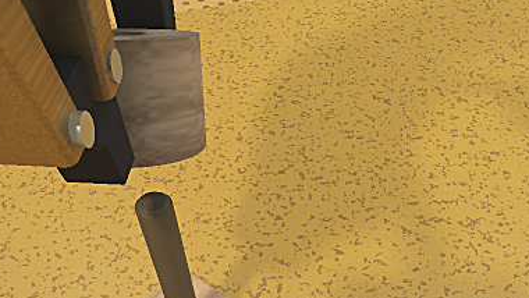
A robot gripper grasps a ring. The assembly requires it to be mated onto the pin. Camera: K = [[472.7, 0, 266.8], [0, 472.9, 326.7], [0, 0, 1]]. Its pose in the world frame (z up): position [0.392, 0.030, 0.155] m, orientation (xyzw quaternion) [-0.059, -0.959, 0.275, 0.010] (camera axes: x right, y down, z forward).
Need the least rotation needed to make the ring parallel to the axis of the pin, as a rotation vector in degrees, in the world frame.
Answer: [-22, 4, 0]

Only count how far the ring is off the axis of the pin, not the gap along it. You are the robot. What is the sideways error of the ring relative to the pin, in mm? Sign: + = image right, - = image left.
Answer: -0.7 mm

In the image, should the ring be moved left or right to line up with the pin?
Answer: Right

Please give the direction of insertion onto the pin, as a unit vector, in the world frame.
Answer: [0.00, 0.00, -1.00]

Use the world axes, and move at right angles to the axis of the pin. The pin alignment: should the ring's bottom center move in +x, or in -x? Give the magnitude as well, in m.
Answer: -x, 0.0008 m

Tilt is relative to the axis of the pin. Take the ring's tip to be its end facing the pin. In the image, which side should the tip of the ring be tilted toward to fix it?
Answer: Right

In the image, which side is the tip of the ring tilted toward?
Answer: Left

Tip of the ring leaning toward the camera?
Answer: Yes
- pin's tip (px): (152, 201)
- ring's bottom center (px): (133, 146)
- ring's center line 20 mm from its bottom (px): (117, 40)
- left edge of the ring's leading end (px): (55, 152)
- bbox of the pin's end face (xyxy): [138, 191, 166, 210]
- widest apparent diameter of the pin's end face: 28 px
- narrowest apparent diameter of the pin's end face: 19 px
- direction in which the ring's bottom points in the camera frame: [-0.01, 0.82, 0.58]
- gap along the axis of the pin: 0.0157 m
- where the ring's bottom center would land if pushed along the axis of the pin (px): (149, 200)
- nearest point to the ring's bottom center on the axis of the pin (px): (136, 147)
